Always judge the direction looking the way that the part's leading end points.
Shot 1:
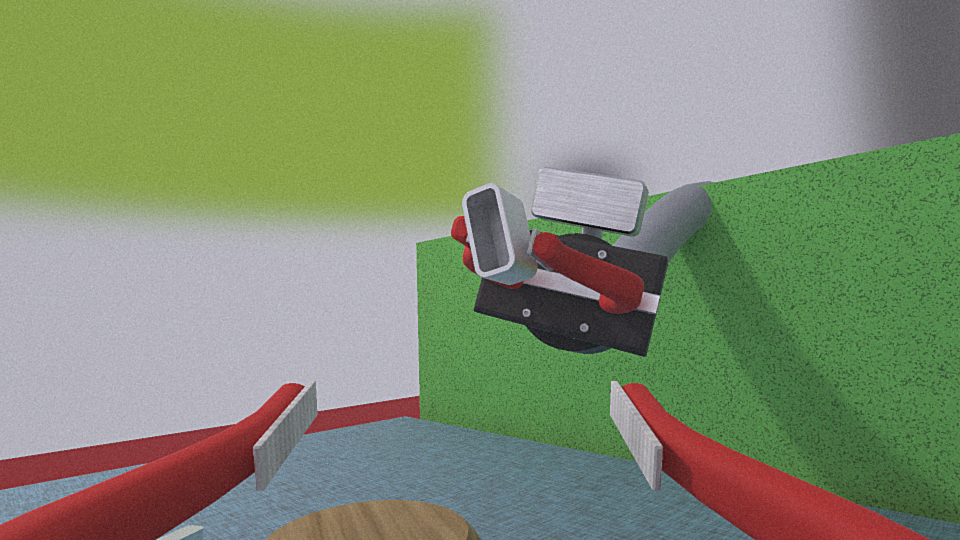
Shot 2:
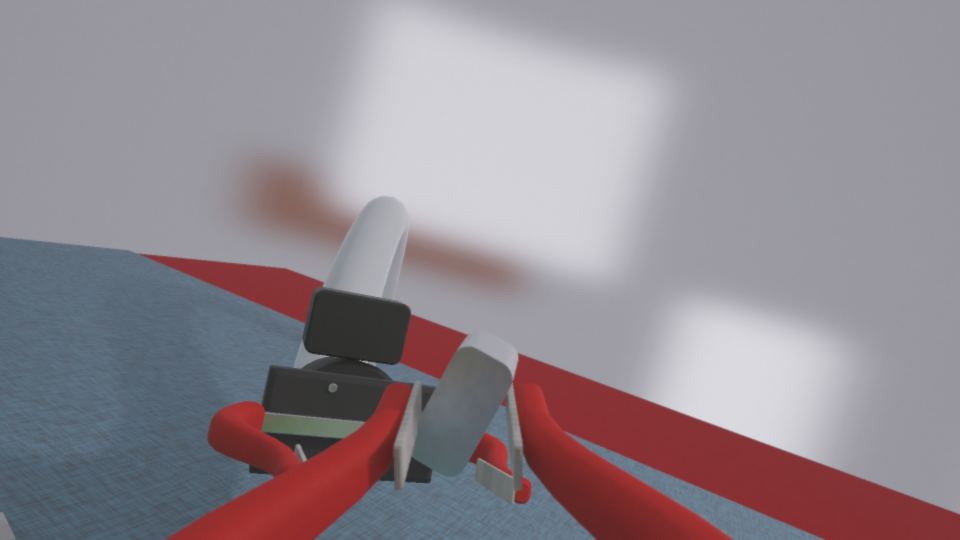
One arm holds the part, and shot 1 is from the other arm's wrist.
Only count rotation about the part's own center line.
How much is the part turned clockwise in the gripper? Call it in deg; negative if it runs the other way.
28
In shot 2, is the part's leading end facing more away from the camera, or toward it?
Away
